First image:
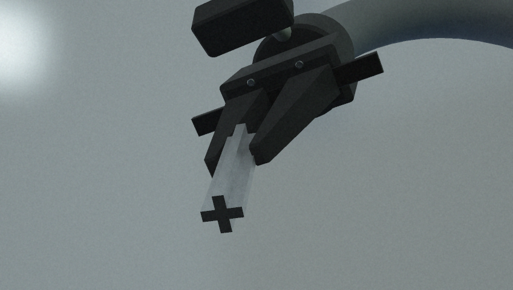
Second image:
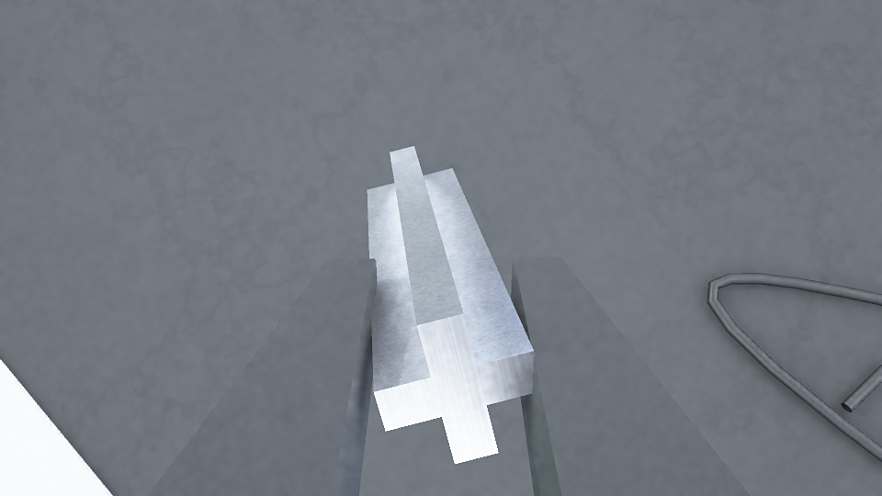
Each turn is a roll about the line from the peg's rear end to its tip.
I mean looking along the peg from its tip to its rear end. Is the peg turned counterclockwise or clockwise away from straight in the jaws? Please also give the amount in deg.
clockwise, 13°
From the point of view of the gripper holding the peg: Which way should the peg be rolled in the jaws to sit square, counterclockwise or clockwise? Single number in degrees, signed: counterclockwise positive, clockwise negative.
-13
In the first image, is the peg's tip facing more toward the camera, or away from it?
toward
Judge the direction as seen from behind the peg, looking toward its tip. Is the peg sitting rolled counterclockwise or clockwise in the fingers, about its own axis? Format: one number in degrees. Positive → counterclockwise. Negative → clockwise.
13
